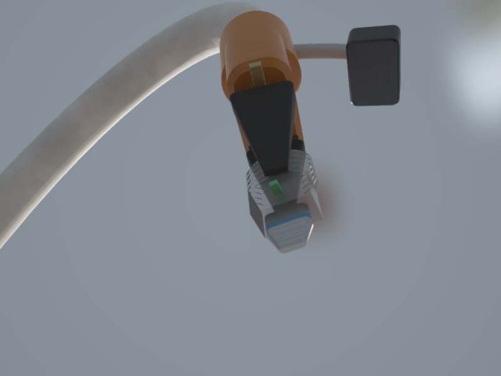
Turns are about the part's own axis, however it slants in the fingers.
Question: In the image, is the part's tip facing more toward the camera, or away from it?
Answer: toward
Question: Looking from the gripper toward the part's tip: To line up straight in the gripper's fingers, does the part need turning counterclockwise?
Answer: yes
